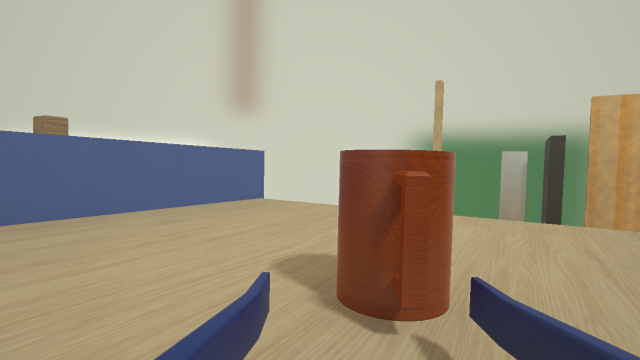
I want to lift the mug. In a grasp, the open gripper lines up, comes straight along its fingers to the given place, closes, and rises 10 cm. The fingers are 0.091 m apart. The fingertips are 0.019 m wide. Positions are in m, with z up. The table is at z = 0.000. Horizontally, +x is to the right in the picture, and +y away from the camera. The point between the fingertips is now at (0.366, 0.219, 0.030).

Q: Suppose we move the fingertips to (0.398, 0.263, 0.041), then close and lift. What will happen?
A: It's held firmly, and lifts cleanly.

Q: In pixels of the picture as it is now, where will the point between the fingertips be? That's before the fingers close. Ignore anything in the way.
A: (414, 249)

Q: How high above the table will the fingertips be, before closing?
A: 0.041 m

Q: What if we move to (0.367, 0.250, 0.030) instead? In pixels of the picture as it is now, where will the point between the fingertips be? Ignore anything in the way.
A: (362, 272)

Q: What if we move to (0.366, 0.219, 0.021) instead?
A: (369, 313)

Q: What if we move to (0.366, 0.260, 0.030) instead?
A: (359, 268)

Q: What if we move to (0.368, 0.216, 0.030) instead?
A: (375, 297)

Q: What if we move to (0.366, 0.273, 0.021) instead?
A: (356, 275)

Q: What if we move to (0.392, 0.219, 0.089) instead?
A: (430, 167)

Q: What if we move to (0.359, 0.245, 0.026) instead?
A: (348, 282)

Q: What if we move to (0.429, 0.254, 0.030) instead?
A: (473, 273)
